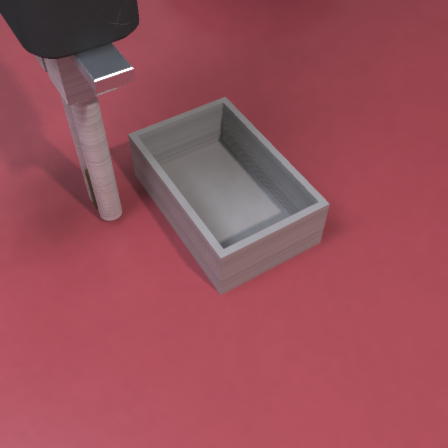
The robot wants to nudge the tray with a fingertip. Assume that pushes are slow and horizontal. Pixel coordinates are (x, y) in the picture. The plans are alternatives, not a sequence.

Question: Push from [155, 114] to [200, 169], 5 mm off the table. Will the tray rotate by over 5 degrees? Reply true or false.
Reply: false

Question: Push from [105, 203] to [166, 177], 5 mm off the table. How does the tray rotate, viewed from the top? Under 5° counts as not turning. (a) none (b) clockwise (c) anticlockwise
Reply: b

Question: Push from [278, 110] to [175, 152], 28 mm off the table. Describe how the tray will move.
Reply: It slides, and turns counterclockwise by about 40° (seen from above).

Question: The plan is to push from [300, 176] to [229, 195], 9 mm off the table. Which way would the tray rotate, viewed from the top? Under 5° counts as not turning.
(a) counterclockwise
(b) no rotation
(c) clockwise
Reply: b

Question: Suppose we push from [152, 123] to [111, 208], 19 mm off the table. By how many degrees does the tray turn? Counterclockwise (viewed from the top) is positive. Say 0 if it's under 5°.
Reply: 35

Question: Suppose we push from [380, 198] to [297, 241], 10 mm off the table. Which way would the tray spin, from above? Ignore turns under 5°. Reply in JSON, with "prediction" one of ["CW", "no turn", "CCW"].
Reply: {"prediction": "CW"}

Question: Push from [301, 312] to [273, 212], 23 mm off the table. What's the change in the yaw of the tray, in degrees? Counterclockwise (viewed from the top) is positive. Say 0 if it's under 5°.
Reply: 11

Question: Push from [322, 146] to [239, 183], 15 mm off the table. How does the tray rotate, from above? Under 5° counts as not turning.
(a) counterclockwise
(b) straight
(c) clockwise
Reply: b

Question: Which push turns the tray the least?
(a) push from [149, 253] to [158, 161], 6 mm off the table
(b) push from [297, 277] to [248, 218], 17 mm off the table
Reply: (b)
